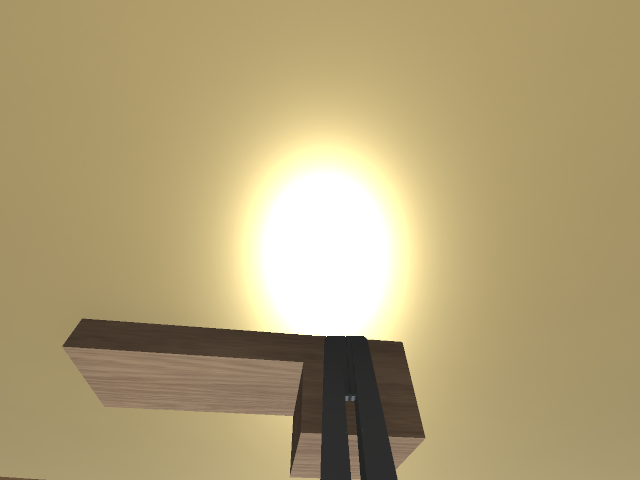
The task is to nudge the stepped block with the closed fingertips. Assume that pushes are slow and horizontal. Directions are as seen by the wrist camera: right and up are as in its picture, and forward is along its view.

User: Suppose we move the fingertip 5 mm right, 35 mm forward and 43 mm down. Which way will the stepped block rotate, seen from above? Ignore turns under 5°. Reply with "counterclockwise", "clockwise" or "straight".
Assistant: clockwise
